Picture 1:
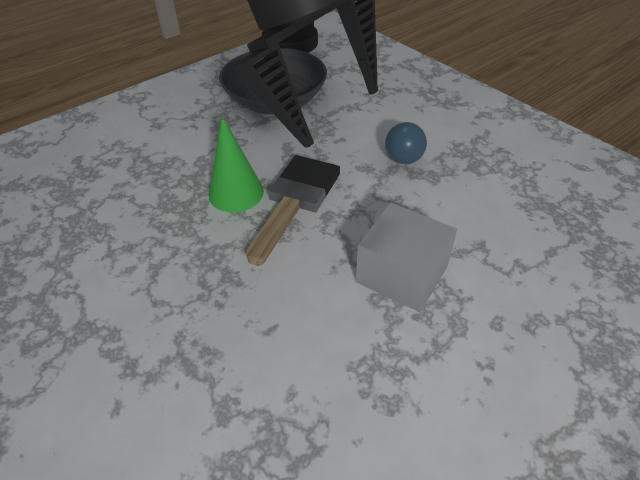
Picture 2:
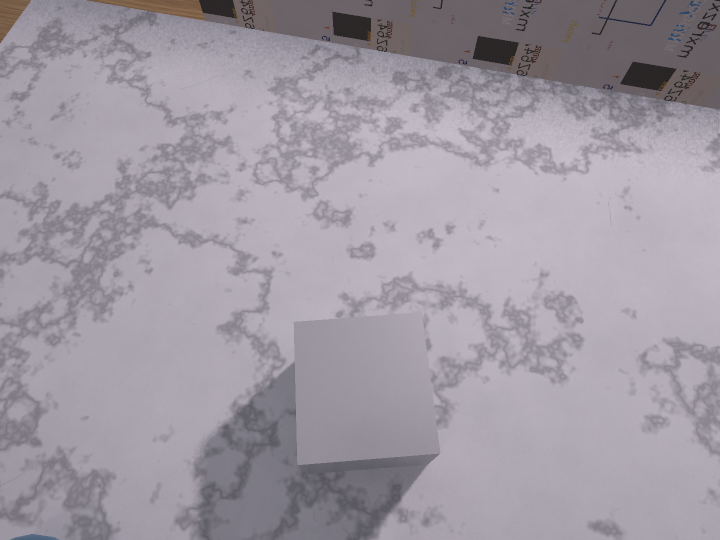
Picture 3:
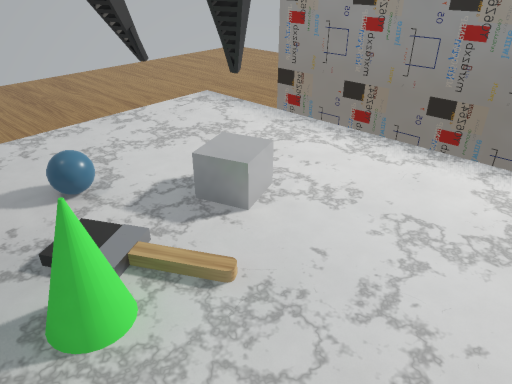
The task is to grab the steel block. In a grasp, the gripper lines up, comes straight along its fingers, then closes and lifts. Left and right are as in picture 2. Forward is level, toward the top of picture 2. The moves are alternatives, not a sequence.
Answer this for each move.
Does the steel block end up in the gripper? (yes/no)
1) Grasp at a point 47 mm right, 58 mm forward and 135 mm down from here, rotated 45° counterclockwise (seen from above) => no
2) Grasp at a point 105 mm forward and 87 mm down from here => no
